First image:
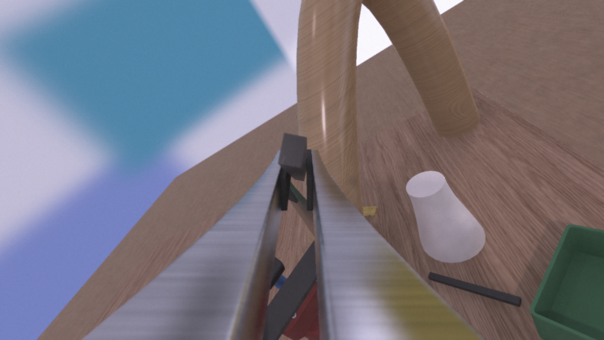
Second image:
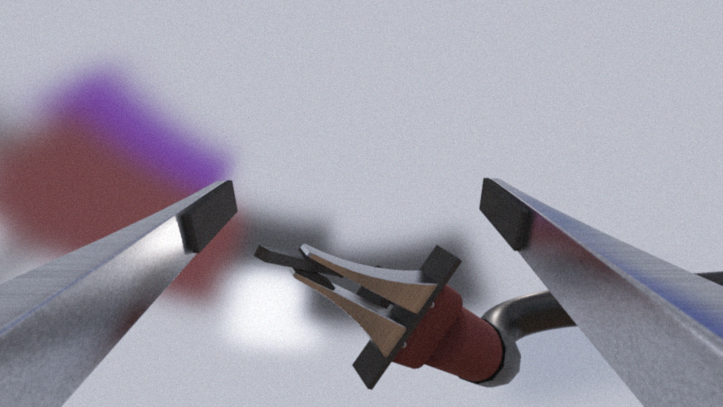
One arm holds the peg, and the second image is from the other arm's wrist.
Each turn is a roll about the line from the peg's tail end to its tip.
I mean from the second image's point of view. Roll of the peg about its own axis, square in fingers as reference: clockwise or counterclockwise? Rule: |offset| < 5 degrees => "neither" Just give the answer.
counterclockwise
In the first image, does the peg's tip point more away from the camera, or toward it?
away
